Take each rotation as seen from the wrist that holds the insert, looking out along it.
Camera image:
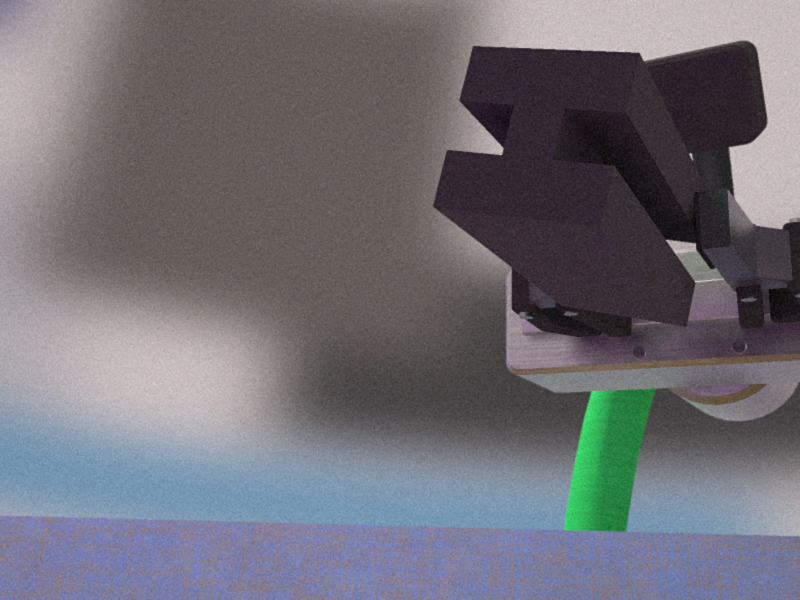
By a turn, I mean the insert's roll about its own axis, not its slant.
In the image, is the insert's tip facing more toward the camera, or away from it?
toward
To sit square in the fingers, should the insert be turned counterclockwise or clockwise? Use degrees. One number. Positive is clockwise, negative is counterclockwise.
14
